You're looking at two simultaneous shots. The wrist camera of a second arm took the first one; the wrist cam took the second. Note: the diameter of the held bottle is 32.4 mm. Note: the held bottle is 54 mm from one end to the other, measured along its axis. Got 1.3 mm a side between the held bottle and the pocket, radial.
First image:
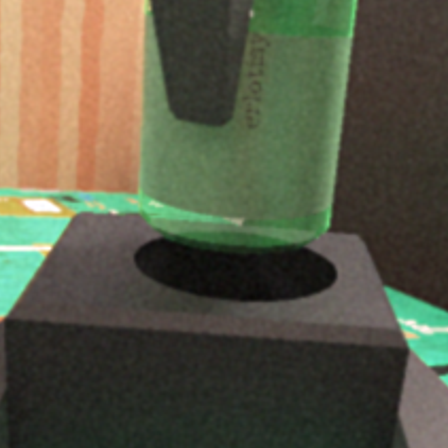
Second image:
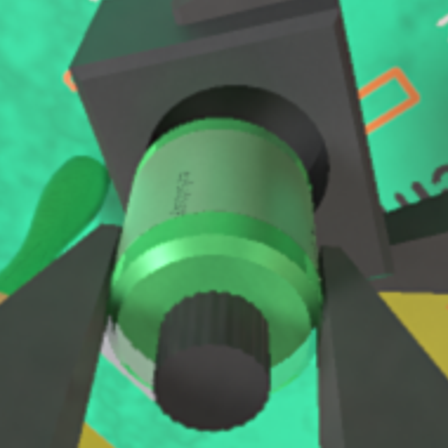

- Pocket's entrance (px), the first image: (237, 262)
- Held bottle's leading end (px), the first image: (234, 225)
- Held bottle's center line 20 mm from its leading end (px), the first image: (242, 108)
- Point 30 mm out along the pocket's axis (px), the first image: (252, 85)
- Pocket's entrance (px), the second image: (238, 171)
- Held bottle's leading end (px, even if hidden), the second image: (223, 193)
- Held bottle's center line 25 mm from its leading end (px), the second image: (218, 270)
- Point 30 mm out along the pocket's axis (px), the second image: (232, 258)
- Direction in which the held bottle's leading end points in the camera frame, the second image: [-0.07, -0.56, 0.83]
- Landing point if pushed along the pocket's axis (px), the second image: (224, 178)
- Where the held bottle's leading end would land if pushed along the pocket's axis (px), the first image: (231, 256)

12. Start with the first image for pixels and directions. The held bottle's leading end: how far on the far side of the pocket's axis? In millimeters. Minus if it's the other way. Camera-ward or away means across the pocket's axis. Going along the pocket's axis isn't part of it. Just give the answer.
3

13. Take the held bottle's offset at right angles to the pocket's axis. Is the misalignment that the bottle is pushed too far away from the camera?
Yes
